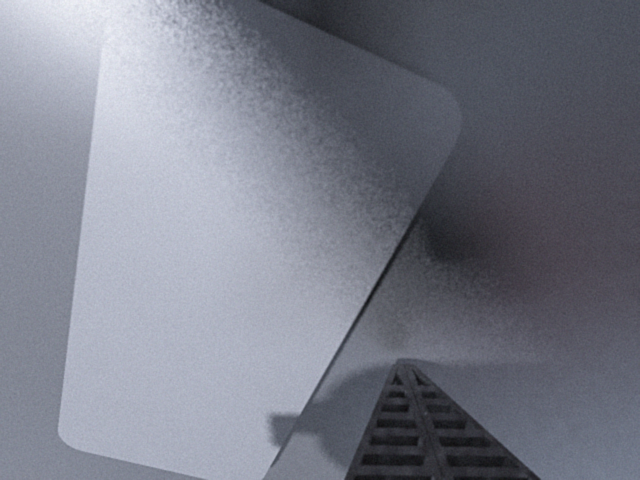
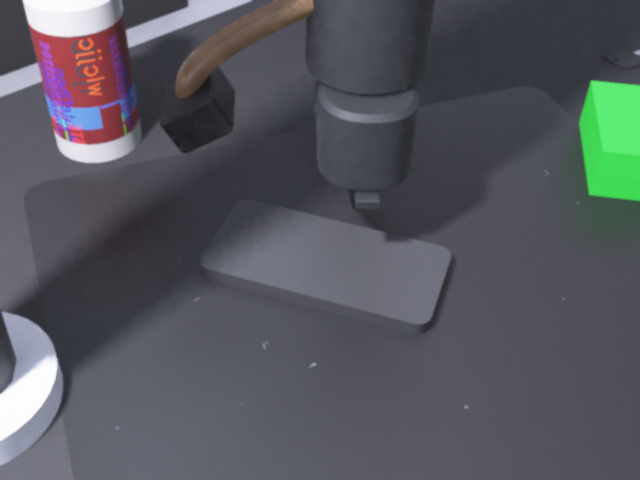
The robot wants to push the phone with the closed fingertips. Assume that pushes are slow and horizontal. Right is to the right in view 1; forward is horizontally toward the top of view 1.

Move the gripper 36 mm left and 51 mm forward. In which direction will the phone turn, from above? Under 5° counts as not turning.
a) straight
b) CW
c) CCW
c

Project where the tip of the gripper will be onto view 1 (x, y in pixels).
(268, 209)
